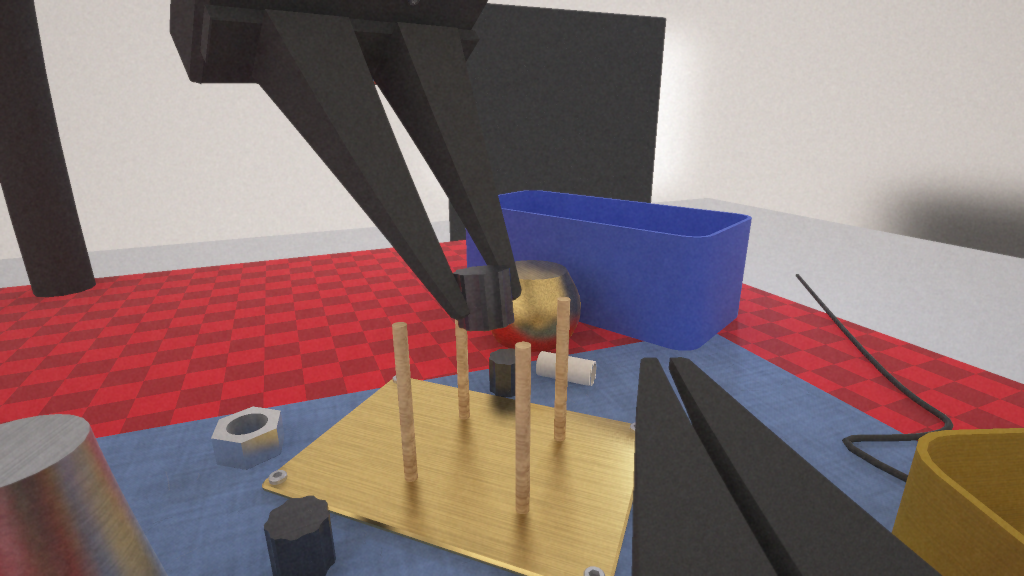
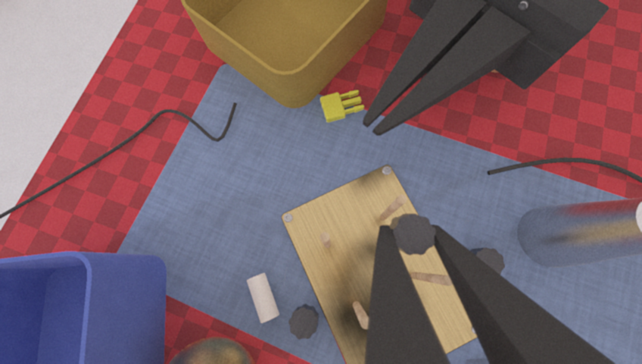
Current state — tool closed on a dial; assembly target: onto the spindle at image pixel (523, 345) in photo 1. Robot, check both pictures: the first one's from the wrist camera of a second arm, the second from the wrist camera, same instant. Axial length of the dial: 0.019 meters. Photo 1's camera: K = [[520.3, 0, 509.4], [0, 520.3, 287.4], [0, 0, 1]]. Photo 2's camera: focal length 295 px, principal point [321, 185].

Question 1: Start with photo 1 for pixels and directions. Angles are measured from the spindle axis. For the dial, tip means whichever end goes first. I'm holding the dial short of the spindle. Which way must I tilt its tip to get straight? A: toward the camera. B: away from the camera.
B
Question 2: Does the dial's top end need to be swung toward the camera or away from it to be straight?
The top end needs to be swung toward the camera.
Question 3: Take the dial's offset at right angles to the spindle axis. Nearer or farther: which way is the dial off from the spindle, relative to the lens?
Farther
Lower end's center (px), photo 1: [486, 323]
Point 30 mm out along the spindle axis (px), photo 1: [523, 257]
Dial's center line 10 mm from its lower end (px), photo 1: [483, 296]
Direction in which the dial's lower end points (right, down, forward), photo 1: [0.09, 0.98, 0.19]
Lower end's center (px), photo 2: [405, 232]
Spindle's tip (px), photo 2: [402, 199]
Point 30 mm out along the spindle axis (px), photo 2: [416, 185]
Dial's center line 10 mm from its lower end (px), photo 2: [409, 233]
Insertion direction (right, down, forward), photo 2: [0.04, 0.25, 0.97]
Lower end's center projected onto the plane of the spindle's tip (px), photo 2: [404, 232]
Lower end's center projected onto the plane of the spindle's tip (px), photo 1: [486, 329]
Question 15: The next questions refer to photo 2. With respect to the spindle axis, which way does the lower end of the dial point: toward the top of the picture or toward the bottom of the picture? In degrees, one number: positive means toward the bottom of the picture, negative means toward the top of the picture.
-8.8
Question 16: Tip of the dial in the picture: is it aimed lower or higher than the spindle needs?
higher
